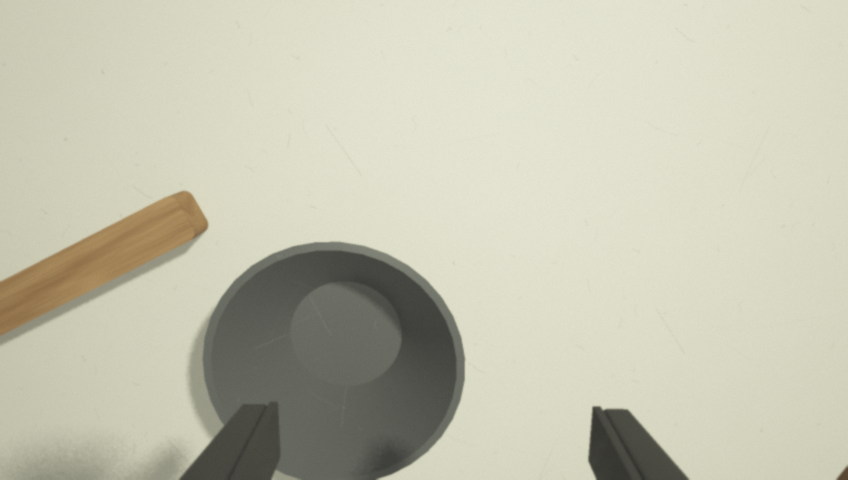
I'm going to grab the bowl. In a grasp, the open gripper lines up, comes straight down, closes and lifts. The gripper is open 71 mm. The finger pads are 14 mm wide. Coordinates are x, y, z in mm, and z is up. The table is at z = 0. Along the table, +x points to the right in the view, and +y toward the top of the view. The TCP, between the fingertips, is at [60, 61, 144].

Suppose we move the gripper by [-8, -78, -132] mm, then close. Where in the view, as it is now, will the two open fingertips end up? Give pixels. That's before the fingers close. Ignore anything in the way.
[338, 429] and [489, 431]

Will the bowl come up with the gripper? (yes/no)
no
